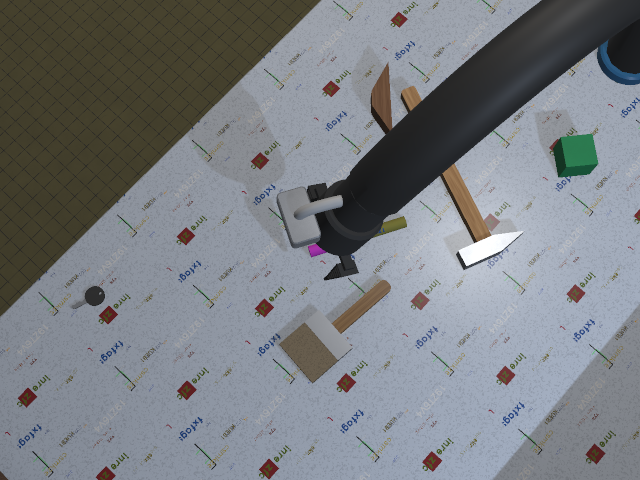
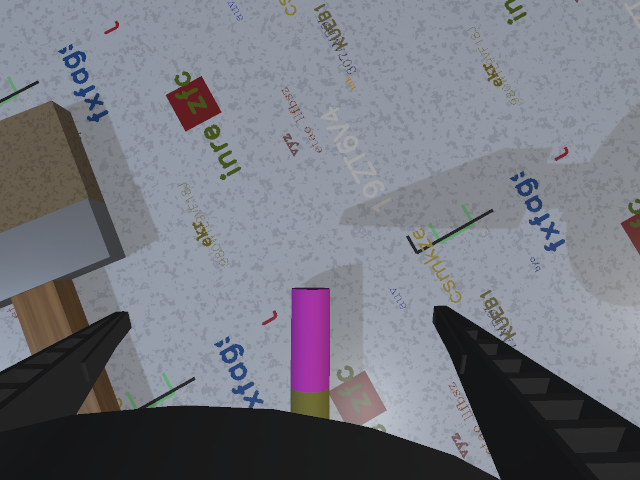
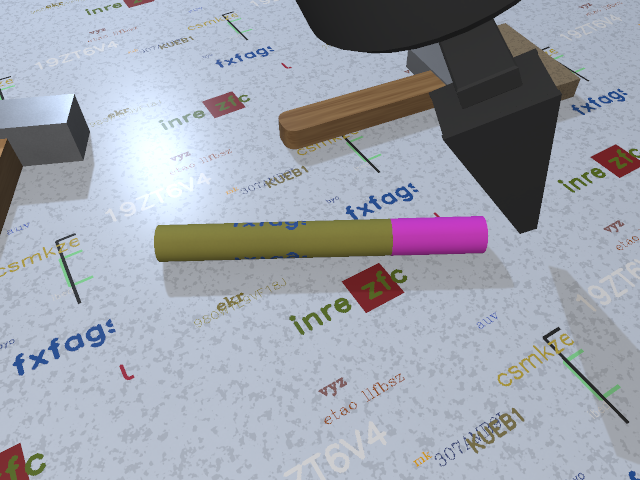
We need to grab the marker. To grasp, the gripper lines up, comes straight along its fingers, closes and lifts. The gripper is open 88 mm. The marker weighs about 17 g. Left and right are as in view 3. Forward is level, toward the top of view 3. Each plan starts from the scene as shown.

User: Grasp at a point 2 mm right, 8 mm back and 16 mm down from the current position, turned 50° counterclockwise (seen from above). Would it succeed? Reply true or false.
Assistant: false

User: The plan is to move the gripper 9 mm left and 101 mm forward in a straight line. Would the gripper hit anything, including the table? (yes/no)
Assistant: no

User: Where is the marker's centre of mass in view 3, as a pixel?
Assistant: (321, 239)

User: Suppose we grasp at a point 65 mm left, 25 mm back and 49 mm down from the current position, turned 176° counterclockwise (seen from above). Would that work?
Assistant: Yes

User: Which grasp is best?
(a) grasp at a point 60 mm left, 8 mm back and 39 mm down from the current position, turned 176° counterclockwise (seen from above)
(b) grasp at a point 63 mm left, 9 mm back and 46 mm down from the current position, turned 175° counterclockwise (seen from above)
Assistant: (b)

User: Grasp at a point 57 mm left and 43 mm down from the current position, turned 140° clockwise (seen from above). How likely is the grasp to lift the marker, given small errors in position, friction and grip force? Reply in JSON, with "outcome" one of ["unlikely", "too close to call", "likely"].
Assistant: {"outcome": "unlikely"}

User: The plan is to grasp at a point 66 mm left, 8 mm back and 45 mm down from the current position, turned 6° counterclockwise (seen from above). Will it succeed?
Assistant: Yes.

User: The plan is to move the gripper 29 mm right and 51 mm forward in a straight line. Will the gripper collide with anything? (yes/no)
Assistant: no

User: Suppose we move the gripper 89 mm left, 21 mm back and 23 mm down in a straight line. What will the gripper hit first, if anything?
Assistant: Nothing

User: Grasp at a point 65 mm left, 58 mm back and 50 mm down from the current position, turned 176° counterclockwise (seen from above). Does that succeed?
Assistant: No

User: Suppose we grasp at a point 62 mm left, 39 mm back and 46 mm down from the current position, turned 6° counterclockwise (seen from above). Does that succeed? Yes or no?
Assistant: Yes

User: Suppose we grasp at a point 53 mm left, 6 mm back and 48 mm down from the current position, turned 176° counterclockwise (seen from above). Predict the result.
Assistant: It's held firmly, and lifts cleanly.

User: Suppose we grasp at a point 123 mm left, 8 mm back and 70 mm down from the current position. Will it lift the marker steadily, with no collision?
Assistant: No

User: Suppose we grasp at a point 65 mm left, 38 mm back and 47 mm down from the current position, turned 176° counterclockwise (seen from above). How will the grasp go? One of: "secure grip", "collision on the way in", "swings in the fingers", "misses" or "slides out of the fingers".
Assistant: secure grip
